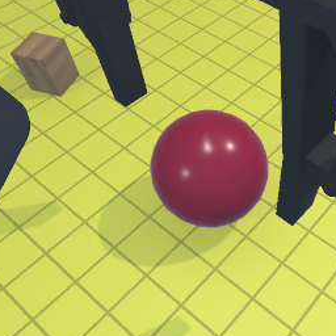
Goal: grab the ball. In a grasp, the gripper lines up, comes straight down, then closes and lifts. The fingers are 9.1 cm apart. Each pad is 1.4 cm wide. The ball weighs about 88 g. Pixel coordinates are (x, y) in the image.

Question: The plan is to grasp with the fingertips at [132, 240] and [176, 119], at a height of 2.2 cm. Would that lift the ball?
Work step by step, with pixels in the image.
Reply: Way in: clear.
The fingers overlap it by 3.0 cm from their tips.
They only catch its edge, so the first finger pushes it aside.
Answer: No.
